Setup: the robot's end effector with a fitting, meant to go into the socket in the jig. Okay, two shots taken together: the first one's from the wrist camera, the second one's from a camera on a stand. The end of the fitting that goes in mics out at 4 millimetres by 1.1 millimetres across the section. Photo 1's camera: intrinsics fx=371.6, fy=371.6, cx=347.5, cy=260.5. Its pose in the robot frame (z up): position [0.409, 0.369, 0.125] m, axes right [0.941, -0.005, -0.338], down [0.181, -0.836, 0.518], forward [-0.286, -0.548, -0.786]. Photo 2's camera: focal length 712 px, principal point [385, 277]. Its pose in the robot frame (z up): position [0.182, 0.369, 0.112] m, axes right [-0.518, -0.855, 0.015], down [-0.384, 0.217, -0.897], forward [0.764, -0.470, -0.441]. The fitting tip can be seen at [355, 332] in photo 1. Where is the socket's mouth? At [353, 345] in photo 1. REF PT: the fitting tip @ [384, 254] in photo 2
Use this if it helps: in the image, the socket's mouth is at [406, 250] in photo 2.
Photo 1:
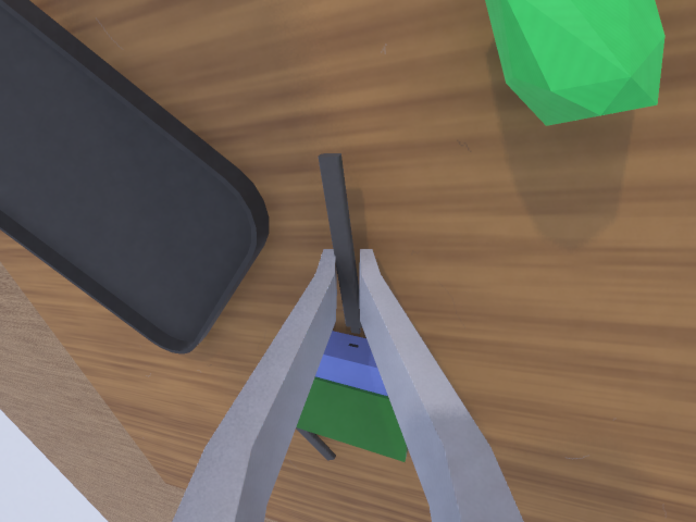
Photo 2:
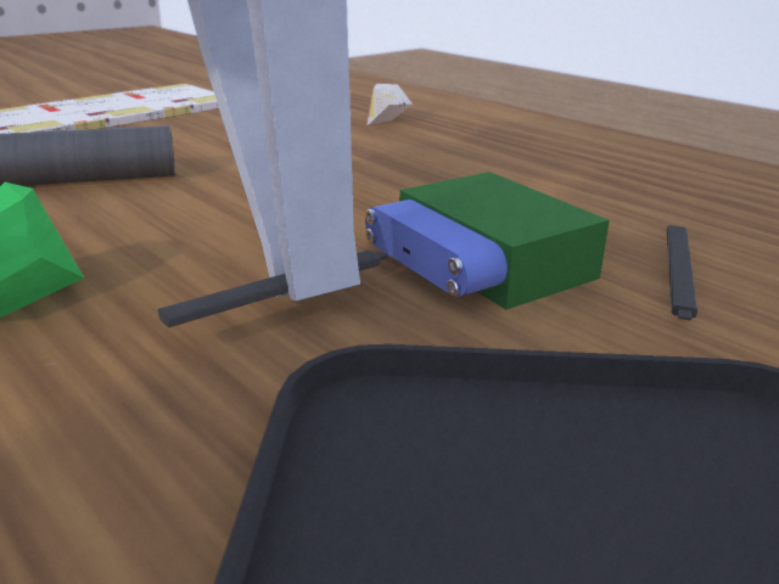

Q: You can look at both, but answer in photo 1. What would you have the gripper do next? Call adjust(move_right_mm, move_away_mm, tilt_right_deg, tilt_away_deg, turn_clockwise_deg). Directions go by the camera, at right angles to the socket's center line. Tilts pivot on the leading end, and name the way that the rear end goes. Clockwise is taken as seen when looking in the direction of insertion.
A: adjust(-1.2, 0.4, 5, -1, 2)

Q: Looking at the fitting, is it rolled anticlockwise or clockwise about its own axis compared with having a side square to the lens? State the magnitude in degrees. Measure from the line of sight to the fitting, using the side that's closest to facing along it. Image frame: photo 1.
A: Can't tell exactly from this view: somewhere between 34.0° clockwise and 6.0° anticlockwise. A closer look or another angle would help.

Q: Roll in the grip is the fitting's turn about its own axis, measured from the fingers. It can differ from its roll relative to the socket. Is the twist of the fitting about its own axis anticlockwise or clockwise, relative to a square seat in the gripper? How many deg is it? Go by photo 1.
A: Can't tell exactly from this view: somewhere between 40.0° clockwise and 11.0° clockwise. I'd look again from closer, or from another side.

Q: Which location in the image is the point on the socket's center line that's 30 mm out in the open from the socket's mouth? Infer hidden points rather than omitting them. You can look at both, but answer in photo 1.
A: [351, 292]

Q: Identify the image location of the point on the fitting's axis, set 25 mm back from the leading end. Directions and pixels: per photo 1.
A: [349, 286]

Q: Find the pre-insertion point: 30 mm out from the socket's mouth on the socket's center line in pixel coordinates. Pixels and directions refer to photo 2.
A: [330, 270]

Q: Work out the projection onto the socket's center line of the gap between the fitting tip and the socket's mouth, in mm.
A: 8

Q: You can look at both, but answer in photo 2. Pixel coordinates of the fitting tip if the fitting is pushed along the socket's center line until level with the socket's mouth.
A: [404, 249]

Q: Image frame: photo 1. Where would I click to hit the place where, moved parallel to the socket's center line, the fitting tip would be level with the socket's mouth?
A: [356, 346]

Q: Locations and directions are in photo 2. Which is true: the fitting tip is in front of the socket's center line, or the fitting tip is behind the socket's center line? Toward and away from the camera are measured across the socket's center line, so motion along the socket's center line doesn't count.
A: behind
